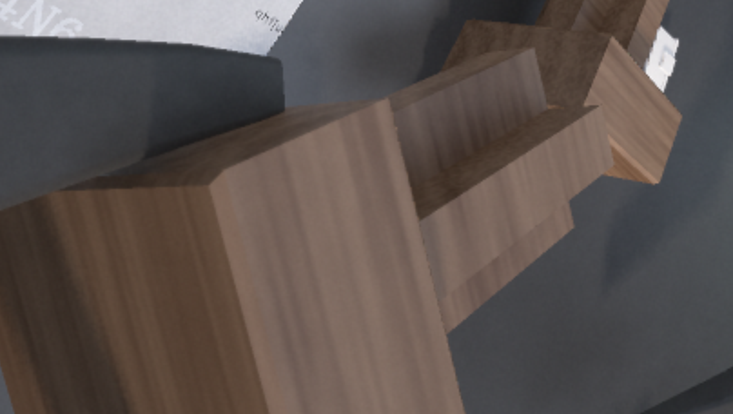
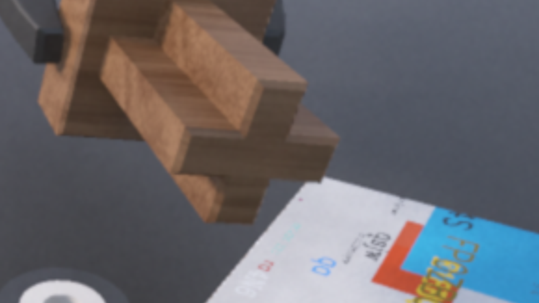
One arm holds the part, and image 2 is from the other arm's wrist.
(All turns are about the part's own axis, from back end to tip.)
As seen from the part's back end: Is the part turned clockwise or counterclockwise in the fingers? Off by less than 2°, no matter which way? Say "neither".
counterclockwise

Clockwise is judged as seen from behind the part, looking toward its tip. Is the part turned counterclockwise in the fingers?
yes

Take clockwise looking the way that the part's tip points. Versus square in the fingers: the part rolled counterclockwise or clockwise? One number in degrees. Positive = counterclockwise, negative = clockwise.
7
